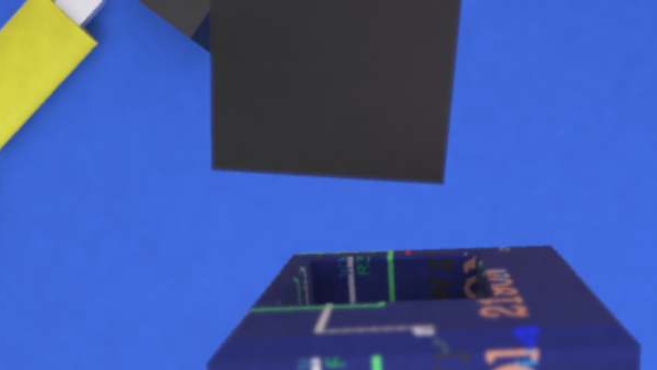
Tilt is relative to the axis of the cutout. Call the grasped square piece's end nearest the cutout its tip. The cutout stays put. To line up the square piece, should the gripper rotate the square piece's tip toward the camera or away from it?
Rotate the tip 4° toward the camera.
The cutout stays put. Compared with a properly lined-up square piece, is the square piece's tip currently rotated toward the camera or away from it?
The tip is rotated 4° away from the camera.
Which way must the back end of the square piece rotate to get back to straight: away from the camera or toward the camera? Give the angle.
Away from the camera, 4°
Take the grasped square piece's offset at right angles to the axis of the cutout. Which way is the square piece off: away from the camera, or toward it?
toward
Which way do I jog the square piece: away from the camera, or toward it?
away
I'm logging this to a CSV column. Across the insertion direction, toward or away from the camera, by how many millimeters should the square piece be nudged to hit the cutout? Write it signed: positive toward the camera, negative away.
-6.0
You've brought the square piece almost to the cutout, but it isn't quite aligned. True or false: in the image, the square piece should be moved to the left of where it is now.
False
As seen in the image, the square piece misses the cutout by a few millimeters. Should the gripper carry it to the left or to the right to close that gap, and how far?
To the right, 7.5 mm
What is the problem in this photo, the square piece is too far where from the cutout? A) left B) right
A
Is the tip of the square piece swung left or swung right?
It's swung left.
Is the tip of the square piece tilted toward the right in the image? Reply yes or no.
no
